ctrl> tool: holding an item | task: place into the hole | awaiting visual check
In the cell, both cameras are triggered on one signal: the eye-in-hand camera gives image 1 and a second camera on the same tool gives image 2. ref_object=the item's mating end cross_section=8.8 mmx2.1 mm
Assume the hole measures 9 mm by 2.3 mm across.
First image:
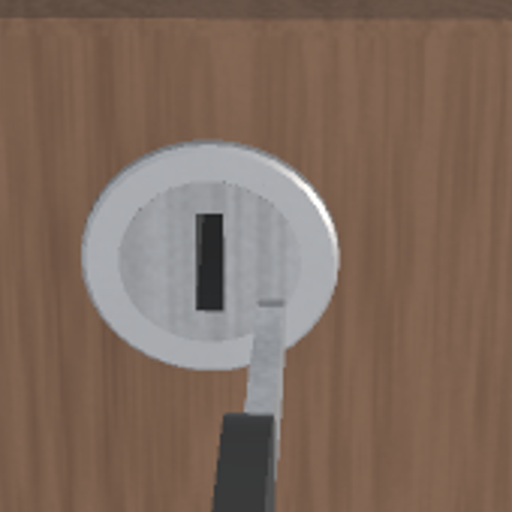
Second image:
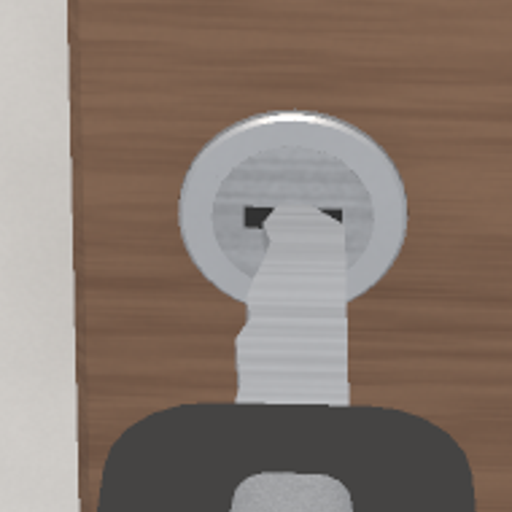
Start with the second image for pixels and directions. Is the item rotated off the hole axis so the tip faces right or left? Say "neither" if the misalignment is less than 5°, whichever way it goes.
neither
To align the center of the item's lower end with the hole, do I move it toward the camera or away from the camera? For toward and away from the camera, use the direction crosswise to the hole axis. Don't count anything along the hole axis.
away
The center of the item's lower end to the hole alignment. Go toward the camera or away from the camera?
away
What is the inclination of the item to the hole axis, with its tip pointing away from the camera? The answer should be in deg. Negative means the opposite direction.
-2.4
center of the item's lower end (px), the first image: [271, 314]
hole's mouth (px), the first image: [209, 262]
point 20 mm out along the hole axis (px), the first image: [201, 404]
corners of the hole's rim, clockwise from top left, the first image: [195, 213], [223, 213], [224, 311], [196, 310]
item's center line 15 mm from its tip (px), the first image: [261, 428]
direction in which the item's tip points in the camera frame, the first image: [0.06, -0.36, 0.93]
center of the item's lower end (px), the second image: [293, 214]
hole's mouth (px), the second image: [292, 218]
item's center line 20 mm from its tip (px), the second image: [290, 360]
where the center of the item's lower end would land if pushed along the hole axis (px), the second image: [295, 169]
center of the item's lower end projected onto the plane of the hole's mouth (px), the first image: [272, 264]
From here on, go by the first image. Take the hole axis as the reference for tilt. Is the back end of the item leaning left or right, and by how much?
Left, 2.4°
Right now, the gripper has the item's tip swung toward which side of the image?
Right
